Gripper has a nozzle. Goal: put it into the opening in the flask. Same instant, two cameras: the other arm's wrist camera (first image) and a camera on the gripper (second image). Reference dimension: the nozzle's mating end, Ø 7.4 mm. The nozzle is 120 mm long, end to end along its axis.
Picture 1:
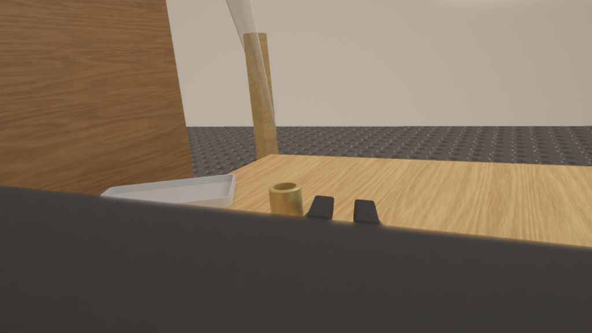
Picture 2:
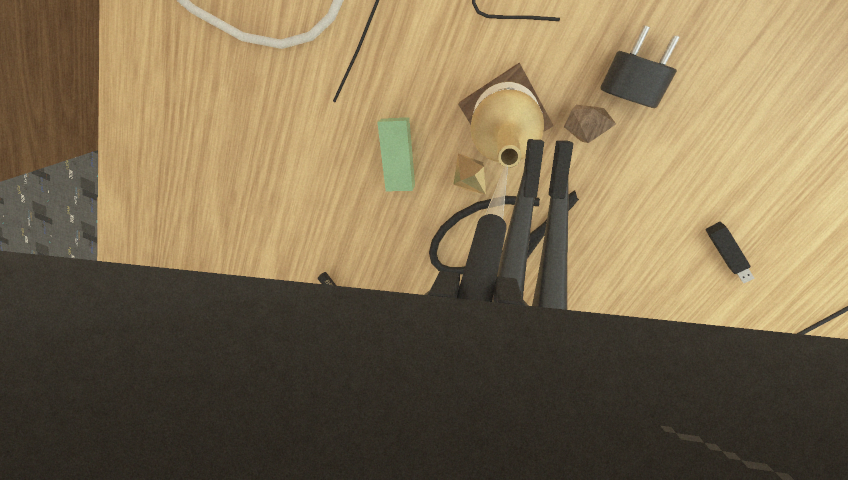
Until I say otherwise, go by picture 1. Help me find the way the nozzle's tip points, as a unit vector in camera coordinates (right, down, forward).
[0.23, 0.86, 0.45]
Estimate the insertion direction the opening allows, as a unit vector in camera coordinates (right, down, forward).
[0.09, 0.96, 0.26]
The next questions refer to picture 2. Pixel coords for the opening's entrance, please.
[509, 156]
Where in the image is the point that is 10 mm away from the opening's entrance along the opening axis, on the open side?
[509, 162]
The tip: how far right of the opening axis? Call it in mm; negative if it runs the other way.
-1.7
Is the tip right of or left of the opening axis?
Left
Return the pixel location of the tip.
[506, 165]
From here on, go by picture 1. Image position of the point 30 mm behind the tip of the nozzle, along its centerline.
[248, 35]
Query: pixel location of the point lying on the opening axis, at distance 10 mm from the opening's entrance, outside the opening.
[281, 158]
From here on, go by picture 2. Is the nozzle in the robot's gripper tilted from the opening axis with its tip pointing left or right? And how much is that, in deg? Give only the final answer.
Right, 9 degrees
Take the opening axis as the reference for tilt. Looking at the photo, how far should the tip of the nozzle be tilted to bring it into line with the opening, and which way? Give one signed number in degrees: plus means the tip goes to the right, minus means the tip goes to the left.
-9°
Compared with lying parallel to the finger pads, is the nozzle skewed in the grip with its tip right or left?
Right
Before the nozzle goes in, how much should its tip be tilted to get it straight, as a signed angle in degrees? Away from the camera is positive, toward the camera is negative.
+12°
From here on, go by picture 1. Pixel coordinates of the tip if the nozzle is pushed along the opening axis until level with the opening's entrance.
[279, 185]
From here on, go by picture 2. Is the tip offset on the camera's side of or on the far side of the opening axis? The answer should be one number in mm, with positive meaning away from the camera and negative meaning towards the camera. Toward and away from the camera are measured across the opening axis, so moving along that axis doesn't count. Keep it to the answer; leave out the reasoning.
-2.0
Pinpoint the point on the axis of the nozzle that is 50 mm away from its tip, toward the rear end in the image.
[489, 236]
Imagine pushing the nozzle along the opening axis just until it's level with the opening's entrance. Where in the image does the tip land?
[505, 153]
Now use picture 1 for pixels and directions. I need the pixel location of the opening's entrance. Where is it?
[284, 186]
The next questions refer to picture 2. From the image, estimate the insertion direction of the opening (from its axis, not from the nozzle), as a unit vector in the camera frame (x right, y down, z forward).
[0.15, -0.45, 0.88]
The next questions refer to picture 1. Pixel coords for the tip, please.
[273, 126]
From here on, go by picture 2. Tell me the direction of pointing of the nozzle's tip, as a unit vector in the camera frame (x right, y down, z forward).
[0.26, -0.63, 0.73]
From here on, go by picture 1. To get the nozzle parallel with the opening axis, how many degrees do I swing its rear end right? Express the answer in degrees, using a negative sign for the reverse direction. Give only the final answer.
9
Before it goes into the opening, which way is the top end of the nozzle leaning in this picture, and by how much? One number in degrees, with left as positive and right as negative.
9°
